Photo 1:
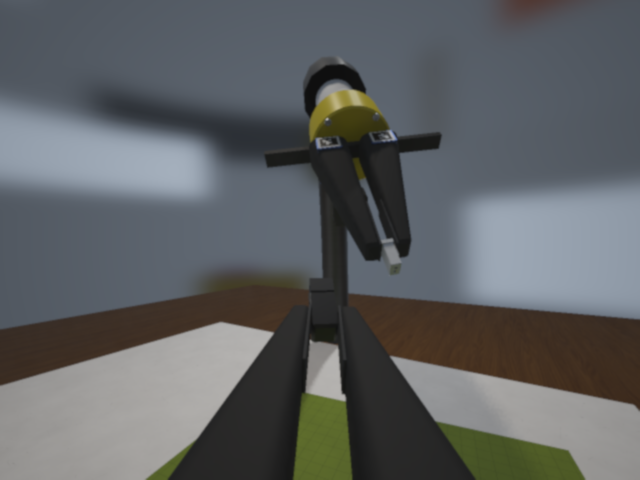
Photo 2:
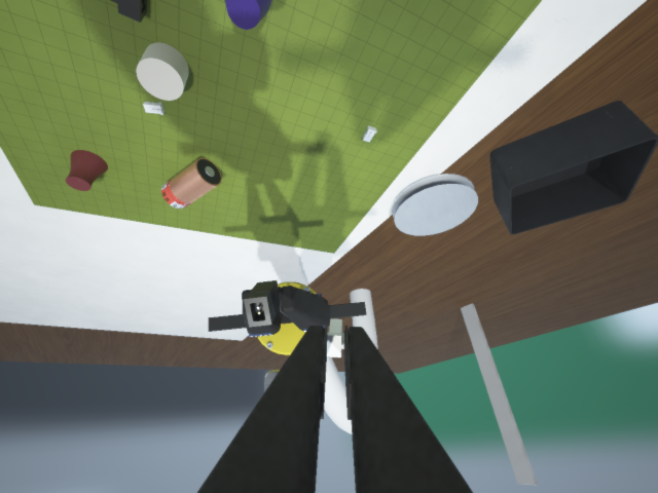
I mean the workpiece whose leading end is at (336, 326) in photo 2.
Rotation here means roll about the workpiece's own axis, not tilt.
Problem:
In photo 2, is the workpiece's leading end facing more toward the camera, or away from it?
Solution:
away
